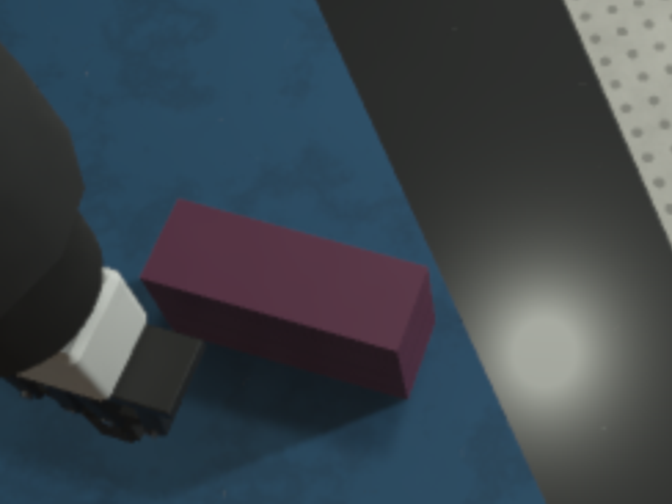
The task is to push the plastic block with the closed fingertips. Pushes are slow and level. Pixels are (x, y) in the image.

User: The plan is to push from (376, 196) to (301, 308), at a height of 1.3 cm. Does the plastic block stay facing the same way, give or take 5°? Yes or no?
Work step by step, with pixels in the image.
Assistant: In the image, it goes mostly down.
The center of mass is at (295, 300). Projected to the push's height, it's at (300, 314).
The push's line passes through the center of mass.
Pushing down, through the center of mass, slides it with almost no turn.
Answer: Yes
